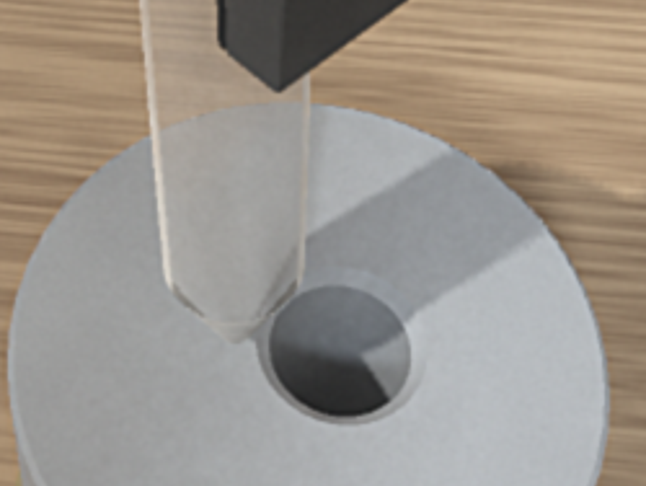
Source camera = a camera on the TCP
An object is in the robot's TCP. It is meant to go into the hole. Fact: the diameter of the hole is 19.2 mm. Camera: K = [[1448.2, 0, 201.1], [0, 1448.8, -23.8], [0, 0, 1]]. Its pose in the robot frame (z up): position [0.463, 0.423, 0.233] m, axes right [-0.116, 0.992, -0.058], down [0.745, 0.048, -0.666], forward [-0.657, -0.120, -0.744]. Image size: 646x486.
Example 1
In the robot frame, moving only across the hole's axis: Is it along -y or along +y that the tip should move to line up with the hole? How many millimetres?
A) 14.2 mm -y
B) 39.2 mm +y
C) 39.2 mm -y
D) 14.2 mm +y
D

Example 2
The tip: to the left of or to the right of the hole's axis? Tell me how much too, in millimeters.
14.0 mm left

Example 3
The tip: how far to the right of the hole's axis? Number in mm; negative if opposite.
-14.0

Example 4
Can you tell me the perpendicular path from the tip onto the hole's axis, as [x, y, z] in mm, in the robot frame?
[-2.4, 14.2, -1.3]

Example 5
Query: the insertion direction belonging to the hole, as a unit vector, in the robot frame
[0.00, -0.10, -1.00]

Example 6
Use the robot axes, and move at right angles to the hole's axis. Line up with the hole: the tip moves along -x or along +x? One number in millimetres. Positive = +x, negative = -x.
-2.4

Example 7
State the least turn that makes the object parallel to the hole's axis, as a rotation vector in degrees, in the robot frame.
[-4, 4, 0]

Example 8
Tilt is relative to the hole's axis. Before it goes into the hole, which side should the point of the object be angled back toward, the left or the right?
It should be angled back toward the left.

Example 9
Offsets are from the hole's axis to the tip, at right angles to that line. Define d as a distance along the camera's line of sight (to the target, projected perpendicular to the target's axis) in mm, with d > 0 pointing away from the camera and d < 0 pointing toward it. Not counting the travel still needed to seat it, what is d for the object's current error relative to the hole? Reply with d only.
-3.5

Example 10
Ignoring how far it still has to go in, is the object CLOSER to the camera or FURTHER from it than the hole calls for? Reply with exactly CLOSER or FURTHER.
CLOSER

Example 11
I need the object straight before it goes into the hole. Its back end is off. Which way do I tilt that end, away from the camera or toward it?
Toward the camera.

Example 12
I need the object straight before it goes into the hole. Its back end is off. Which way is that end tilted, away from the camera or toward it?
Away from the camera.

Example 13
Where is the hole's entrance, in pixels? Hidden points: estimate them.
(341, 342)

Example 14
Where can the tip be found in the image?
(235, 328)

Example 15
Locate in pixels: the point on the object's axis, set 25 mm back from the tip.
(232, 214)

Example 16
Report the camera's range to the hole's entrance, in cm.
20.0 cm

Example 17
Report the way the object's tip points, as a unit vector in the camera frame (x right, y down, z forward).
[0.03, 0.71, 0.70]

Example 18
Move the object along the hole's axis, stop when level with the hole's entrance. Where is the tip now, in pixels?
(233, 346)

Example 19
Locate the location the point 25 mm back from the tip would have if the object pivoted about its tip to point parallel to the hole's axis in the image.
(247, 228)
